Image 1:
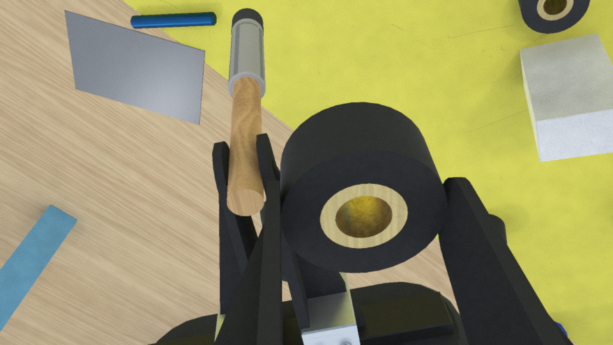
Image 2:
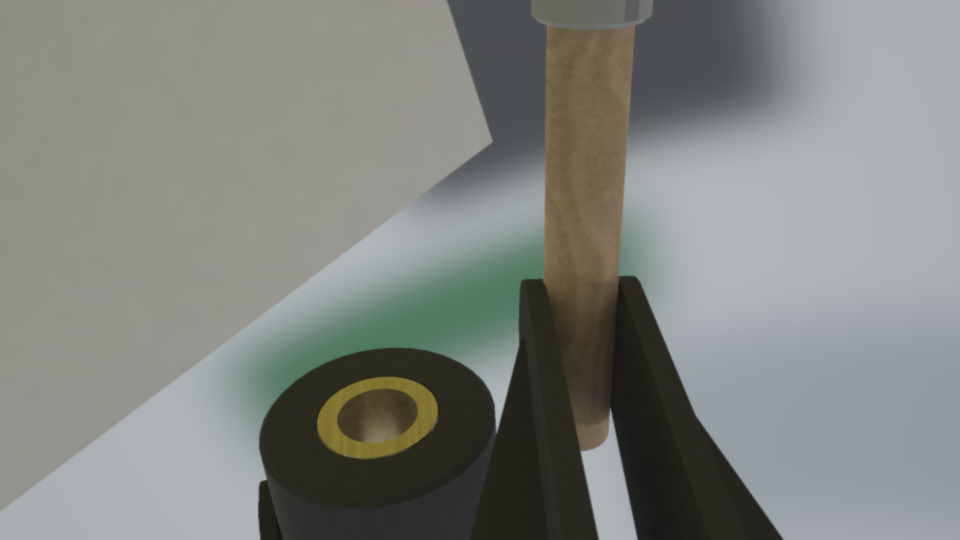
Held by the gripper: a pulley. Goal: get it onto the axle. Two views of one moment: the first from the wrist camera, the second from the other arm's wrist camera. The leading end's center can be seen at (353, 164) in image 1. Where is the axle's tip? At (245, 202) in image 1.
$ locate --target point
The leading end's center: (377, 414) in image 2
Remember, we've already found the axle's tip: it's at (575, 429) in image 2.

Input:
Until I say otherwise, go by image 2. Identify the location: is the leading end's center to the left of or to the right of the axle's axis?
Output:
left
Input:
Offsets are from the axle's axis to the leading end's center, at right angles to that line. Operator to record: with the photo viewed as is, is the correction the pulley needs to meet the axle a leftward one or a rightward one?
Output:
Rightward
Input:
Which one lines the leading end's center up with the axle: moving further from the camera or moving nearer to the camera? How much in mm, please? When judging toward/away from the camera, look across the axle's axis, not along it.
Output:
nearer, 7.1 mm
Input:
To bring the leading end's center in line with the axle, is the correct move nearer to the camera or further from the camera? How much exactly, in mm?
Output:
nearer, 7.1 mm
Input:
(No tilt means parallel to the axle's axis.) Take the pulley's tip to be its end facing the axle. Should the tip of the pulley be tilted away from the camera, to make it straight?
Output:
Yes
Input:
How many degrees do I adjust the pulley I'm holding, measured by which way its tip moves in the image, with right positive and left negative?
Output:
2°
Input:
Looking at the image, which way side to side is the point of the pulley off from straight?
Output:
Left
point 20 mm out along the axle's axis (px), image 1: (244, 262)
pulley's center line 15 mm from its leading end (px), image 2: (389, 485)
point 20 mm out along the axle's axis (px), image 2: (571, 529)
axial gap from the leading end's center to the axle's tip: 1.5 mm
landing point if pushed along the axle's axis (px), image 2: (376, 406)
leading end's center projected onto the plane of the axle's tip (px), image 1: (352, 160)
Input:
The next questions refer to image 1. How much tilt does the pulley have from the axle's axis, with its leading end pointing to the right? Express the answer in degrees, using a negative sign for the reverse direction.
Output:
+2
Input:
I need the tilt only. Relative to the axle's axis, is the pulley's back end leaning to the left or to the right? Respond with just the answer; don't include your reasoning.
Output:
left
